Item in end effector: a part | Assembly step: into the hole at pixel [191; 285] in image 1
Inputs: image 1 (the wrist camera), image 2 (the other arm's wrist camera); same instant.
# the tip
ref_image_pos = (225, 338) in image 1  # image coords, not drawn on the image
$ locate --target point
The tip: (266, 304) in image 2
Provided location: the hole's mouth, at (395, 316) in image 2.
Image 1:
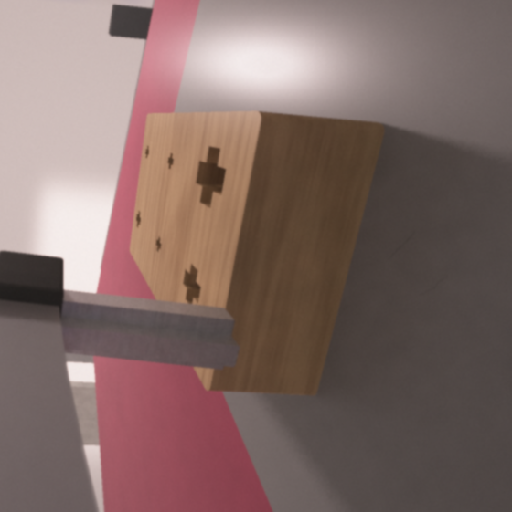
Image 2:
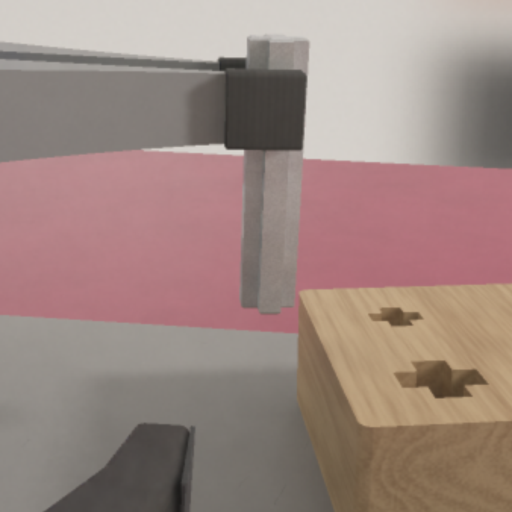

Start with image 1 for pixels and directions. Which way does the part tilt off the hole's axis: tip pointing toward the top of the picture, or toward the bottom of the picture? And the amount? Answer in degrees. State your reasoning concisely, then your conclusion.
Tip at (225, 338)
30 mm back along its center line: (127, 327)
If it were straight, that would be at (127, 333)
The difference has a component of 5.4 px toward the top of the picture
At about 3.64 px/mm, that's 5.4 / 3.64 = 1.5 mm
Its back end leans asin(1.5 / 30) = 3° that way, so its tip points toward the bottom of the picture
Answer: 3° down
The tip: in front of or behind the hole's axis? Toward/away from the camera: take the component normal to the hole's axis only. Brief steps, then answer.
Image 1: tip at (225, 338), hole at (191, 285)
Image 2: tip at (266, 304), hole at (395, 316)
Let g be the gap along the axis, d the offset away from image 1's camera, and s the offset downward in image 1
s ≈ 17.1 mm
In image 1 it looks -9.2 mm out along the axis: 0.92 g + 0.39 d - 0.02 s = -9.2
In image 2 it looks -39.5 mm across the axis (right is positive): 0.7 d - 0.71 s = -39.5
Solving: g = 6.9 mm, d = -39.1 mm
Answer: In front
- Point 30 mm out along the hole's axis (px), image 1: (121, 280)
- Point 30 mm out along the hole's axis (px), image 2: (402, 225)
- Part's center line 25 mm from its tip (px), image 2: (270, 226)
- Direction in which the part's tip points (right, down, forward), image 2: [-0.04, 0.92, 0.40]
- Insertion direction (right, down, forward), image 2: [0.00, 0.93, 0.37]
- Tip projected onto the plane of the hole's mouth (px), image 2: (266, 326)
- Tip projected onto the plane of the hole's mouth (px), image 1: (248, 339)
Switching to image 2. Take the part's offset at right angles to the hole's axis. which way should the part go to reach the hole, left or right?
right
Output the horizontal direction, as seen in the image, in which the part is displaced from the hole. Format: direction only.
left
